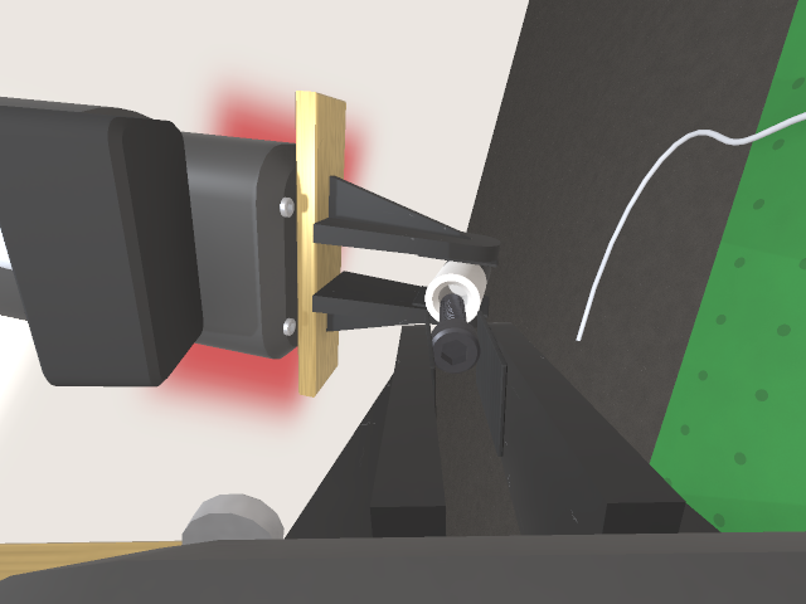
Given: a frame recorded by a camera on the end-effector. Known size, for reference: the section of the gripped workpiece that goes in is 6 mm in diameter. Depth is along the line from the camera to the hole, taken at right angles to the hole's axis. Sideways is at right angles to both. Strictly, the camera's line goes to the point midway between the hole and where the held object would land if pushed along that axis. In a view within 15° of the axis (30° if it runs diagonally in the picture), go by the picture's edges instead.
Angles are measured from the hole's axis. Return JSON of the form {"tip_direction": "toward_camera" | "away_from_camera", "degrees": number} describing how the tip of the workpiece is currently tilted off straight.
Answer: {"tip_direction": "away_from_camera", "degrees": 6}
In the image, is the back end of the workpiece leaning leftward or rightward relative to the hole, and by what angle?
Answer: Rightward, 9°
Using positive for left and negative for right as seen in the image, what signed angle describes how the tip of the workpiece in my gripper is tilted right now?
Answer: 9°
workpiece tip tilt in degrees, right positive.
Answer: -9
